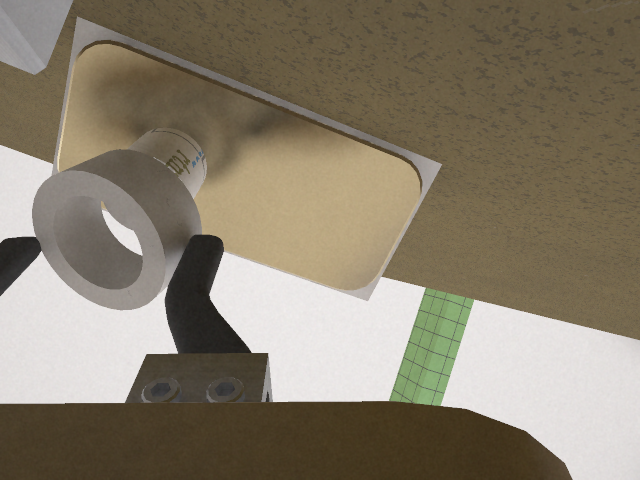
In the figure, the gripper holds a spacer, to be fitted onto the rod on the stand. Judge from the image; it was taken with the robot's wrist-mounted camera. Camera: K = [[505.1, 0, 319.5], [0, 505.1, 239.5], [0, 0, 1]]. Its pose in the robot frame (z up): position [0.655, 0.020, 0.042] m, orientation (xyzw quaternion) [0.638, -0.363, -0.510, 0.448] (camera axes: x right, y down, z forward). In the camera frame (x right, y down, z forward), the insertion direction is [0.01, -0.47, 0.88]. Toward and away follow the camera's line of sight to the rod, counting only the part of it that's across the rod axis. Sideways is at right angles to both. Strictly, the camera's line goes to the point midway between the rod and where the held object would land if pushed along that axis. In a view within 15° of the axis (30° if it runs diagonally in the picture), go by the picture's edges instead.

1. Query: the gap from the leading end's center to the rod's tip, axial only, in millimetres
7.1 mm

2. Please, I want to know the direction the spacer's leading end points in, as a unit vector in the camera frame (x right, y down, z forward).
[0.30, -0.43, 0.85]

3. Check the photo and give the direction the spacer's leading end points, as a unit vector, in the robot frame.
[-0.76, -0.30, -0.57]

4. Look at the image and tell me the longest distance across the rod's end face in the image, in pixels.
91 px

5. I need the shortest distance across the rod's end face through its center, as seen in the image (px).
75 px

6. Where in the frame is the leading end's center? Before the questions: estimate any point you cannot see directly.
(140, 216)

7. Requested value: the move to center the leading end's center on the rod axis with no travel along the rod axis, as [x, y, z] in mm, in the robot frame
[0.7, 1.9, -1.3]

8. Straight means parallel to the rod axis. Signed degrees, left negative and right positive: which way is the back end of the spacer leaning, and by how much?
-13°

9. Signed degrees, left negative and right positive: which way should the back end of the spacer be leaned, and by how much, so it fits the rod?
+13°

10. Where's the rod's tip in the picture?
(144, 195)

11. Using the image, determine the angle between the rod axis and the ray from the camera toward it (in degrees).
30 degrees

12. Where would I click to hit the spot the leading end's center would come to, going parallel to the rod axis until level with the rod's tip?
(150, 203)

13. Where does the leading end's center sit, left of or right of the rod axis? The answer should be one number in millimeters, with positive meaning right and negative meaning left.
2.3

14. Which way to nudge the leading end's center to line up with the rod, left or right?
left

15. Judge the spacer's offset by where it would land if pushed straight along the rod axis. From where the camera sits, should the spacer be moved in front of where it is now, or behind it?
in front

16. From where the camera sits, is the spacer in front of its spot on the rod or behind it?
behind
